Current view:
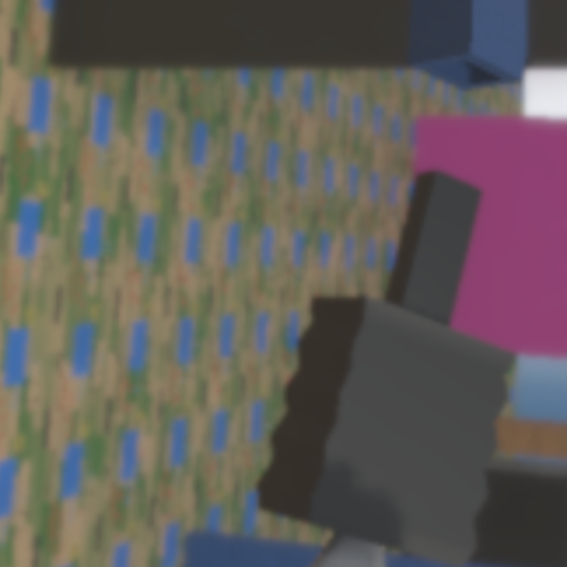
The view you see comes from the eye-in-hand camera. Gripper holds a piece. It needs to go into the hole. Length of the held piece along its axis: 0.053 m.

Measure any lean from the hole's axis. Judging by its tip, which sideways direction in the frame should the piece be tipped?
Left
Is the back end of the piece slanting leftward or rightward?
It slants leftward.
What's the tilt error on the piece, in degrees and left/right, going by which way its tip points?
11.3° right
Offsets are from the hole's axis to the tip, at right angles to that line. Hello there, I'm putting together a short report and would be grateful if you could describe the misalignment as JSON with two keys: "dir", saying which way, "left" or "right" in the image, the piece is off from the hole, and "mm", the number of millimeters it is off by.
{"dir": "left", "mm": 0.9}
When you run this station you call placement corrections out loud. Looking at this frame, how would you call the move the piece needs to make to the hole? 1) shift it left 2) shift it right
2
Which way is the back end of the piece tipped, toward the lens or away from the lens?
Toward the lens
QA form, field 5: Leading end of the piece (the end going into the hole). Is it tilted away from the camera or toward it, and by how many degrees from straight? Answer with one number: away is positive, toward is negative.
3.2°
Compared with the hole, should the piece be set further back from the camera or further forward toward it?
Further back
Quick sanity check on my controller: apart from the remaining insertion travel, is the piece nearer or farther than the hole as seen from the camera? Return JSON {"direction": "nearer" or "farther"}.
{"direction": "nearer"}
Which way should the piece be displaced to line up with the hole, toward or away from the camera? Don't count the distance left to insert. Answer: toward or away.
away
